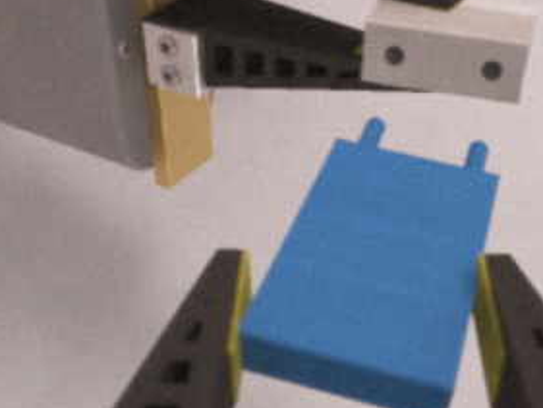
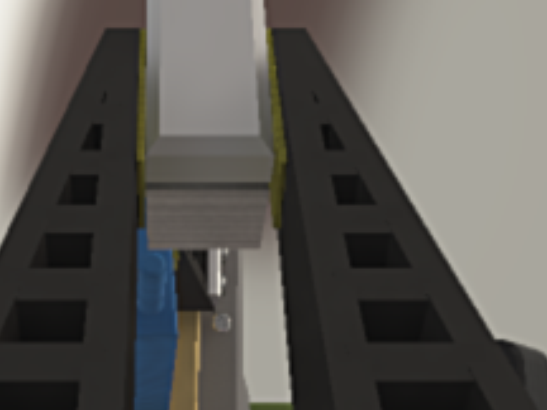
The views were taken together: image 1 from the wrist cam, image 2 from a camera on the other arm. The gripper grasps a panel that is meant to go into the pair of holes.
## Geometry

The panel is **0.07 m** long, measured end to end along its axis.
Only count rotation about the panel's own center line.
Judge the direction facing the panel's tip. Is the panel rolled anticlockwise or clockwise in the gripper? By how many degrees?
4.7° anticlockwise
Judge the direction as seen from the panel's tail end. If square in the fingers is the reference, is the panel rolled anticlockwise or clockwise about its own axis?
Clockwise
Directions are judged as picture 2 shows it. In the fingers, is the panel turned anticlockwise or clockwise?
Anticlockwise
